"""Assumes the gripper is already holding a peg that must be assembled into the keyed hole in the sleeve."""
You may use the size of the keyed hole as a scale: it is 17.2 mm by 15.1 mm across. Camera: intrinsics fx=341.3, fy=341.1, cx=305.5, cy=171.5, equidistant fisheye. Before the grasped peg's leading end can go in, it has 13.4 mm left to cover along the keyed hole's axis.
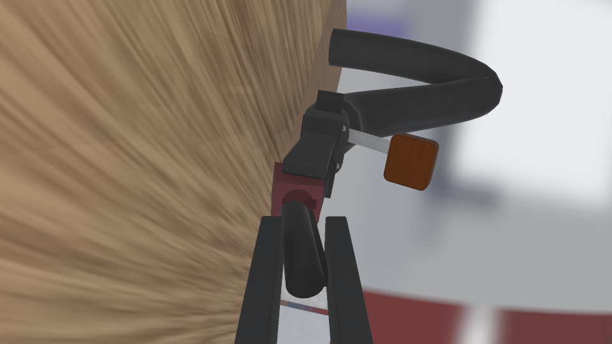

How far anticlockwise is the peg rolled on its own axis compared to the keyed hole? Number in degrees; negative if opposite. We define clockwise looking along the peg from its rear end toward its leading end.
7
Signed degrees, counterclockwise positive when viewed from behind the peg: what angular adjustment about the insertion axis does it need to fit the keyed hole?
-7
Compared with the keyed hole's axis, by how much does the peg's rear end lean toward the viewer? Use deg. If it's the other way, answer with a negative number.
0
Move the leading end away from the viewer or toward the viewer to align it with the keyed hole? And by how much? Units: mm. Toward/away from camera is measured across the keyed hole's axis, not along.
away, 2 mm
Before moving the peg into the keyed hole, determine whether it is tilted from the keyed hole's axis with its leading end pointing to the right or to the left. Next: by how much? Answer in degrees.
left, 1°
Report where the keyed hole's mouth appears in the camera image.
(297, 203)
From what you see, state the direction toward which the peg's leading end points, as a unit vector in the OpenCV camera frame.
[-0.11, -0.38, 0.92]
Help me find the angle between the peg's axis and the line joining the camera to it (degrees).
29°
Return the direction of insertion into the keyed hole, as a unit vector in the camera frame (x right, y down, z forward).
[-0.09, -0.37, 0.92]
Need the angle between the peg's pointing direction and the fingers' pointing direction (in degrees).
6°
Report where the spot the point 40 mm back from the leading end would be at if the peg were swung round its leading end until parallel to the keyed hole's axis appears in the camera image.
(299, 266)
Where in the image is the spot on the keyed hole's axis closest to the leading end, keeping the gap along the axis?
(299, 216)
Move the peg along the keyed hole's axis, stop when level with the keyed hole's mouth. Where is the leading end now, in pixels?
(292, 200)
